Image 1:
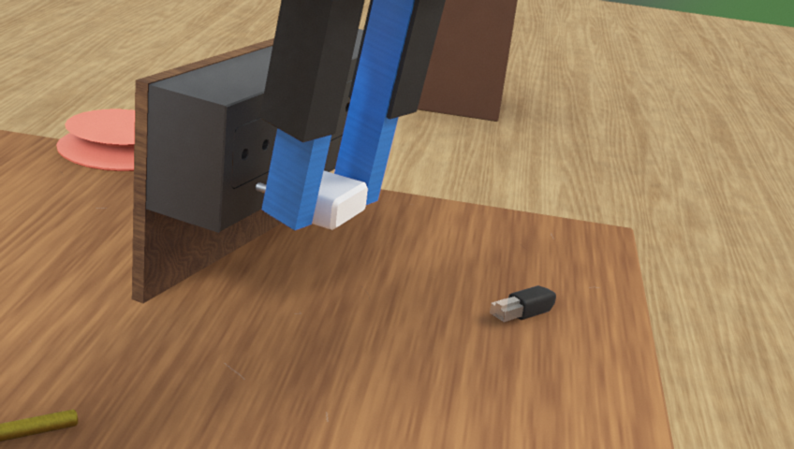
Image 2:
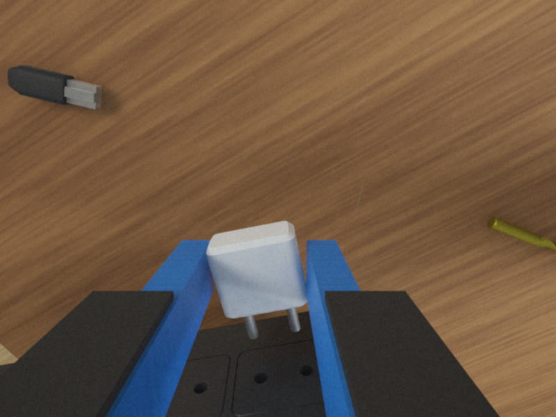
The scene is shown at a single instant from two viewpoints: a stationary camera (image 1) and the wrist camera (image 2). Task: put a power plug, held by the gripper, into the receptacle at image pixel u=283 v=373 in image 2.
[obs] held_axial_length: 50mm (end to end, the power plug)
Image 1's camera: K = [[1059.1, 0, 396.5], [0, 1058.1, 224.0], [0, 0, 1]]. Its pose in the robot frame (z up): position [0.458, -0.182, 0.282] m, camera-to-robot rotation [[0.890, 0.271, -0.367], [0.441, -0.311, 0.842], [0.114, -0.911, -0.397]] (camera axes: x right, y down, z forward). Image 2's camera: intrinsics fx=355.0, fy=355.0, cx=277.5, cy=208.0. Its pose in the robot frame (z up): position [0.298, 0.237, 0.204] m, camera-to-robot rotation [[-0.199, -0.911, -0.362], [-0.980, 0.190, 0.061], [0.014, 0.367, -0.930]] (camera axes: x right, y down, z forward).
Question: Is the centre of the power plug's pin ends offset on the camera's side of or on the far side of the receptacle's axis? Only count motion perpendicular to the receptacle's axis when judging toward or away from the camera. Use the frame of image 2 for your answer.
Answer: Far side
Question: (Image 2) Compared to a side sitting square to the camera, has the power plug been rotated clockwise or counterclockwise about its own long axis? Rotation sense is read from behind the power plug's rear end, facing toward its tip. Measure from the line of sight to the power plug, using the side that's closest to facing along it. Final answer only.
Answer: Clockwise
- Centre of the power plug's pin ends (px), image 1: [267, 181]
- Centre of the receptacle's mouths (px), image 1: [255, 149]
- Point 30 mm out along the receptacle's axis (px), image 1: [305, 164]
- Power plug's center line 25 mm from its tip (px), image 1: [308, 193]
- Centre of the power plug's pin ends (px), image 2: [275, 333]
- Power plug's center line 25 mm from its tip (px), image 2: [263, 286]
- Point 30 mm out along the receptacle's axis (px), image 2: [268, 314]
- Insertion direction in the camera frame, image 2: [0.20, 0.91, 0.36]
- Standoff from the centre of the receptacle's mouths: 7.2 mm
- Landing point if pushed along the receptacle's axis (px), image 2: [278, 345]
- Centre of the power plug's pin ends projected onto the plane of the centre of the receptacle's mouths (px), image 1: [255, 177]
